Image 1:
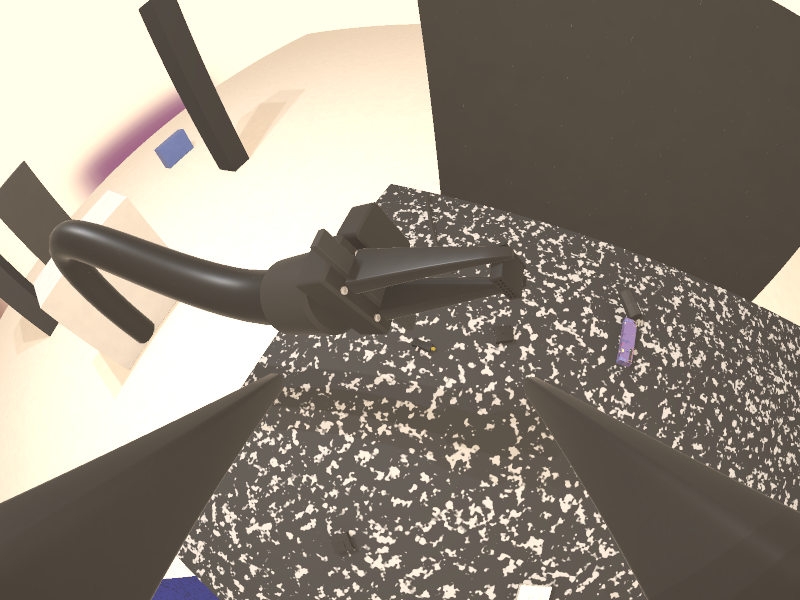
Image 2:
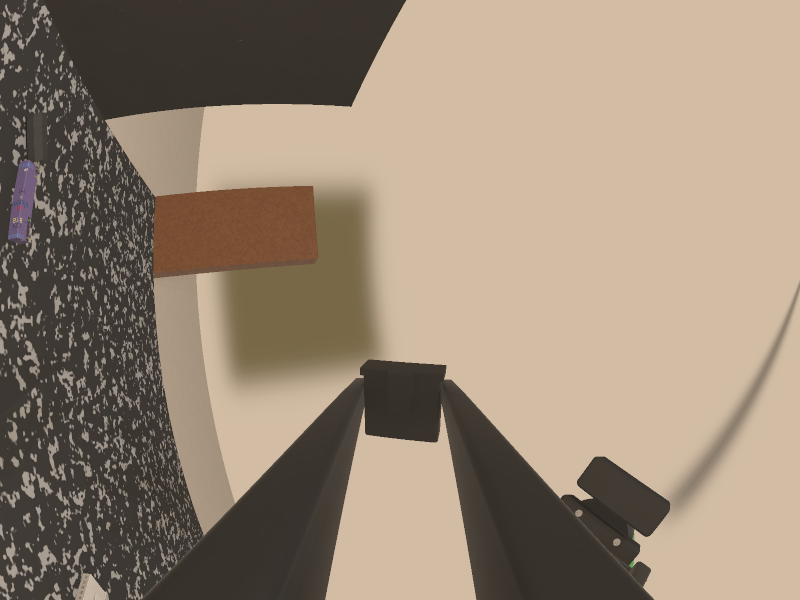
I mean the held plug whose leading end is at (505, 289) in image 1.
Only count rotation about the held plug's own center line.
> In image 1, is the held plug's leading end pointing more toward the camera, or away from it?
Toward
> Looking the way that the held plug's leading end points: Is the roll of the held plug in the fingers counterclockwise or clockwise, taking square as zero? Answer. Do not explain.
Clockwise
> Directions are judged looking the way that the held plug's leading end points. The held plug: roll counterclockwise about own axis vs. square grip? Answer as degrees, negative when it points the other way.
-11
